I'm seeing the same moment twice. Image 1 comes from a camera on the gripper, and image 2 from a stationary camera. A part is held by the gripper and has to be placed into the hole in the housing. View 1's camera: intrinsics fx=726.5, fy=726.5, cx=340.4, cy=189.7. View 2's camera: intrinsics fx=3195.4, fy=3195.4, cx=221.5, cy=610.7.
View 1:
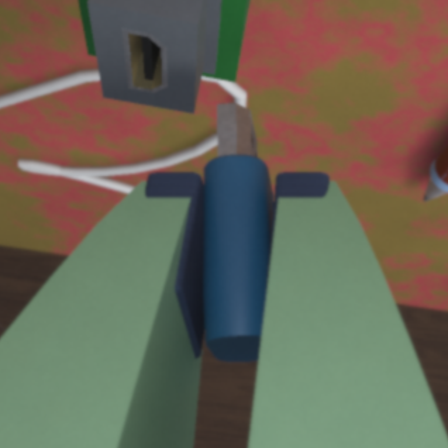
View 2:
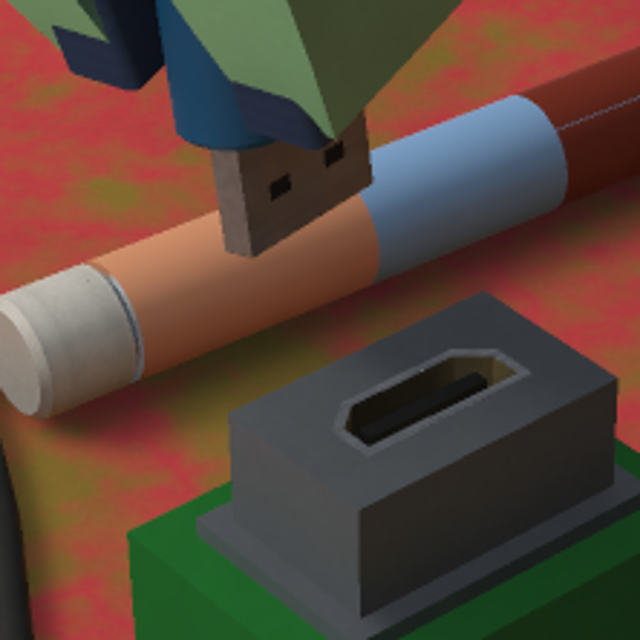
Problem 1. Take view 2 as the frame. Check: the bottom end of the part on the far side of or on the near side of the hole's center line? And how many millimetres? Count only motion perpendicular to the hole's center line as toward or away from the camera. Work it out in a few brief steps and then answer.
View 2: leading end at (291, 216), hole at (423, 395)
View 1: leading end at (239, 125), hole at (146, 64)
Let g be the gap along the axis, d the offset away from view 2's camera, and s the offset to the right in view 2
s ≈ -9.6 mm
In view 2 it looks 13.4 mm out along the axis: 0.81 g + 0.59 d + 0.01 s = 13.4
In view 1 it looks 15.3 mm across the axis (right is positive): 0.87 d - 0.48 s = 15.3
Solving: g = 7.7 mm, d = 12.3 mm
So: far side, 12.3 mm
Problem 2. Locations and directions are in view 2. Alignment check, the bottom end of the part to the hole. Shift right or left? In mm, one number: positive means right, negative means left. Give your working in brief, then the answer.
Leading end at (291, 216), hole at (423, 395)
Gap along the axis ≈ 7.9 mm
Pushed straight in, it lands at (294, 304)
Its miss has a component of 127.8 px left
Scale that way ≈ 13.33 px/mm
Offset = 127.8 / 13.33 = 9.6 mm
So: 9.6
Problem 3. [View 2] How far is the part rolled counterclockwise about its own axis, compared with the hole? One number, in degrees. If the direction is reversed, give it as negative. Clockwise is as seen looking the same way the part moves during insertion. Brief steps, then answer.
Across its leading end, its midline runs from (269, 211) to (314, 222)
Matched to the hole, that would run from (273, 208) to (309, 224)
So it's rolled about 12° counterclockwise
So: 12
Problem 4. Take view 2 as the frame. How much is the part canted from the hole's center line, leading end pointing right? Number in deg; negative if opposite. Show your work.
Leading end at (291, 216)
10 mm back along its center line: (274, 93)
If it were straight, that would be at (288, 100)
The difference has a component of 13.5 px left
At about 13.66 px/mm, that's 13.5 / 13.66 = 1.0 mm
Its back end leans asin(1.0 / 10) = 6° that way, so its leading end points right
So: 6
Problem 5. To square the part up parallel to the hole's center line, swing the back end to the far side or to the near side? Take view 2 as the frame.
near side
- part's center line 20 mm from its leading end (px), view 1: (241, 249)
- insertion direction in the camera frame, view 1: [0.09, -0.89, 0.44]
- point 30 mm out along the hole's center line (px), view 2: (423, 34)
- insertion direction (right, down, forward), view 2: [0.04, 0.77, 0.64]
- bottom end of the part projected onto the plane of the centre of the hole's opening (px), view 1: (246, 83)
